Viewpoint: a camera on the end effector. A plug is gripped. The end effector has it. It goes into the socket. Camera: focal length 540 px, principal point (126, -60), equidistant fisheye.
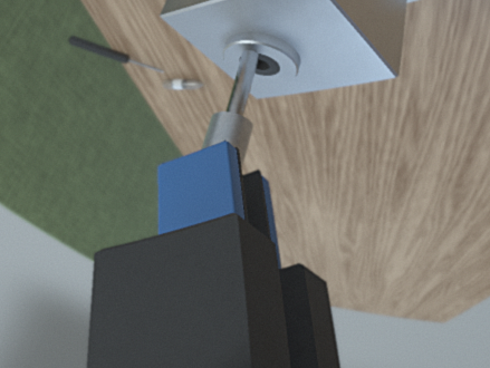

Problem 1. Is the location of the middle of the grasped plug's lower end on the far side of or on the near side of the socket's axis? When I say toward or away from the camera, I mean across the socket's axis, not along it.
near side

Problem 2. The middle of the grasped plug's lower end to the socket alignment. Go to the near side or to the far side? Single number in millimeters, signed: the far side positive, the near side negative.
+4

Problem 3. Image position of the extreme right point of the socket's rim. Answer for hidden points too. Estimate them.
(269, 67)

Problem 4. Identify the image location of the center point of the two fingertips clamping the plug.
(215, 171)

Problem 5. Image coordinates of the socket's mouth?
(259, 64)

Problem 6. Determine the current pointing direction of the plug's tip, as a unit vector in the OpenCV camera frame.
[0.34, -0.69, 0.64]

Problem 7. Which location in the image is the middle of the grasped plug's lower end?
(251, 53)

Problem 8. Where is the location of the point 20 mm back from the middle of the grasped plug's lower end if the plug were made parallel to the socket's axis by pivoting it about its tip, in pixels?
(225, 131)

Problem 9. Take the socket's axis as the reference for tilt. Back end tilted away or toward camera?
toward

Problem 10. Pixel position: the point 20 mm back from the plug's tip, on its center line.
(229, 130)

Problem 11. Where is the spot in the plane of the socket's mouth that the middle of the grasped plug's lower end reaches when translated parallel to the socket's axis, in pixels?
(251, 52)

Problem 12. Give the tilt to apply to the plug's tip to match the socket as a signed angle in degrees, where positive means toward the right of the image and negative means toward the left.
+2.5°

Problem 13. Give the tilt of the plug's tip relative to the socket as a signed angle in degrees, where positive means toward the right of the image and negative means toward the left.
-2.5°

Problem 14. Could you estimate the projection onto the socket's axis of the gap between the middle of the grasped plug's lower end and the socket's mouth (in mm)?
0 mm

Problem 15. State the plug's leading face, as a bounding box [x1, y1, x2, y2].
[245, 49, 257, 56]
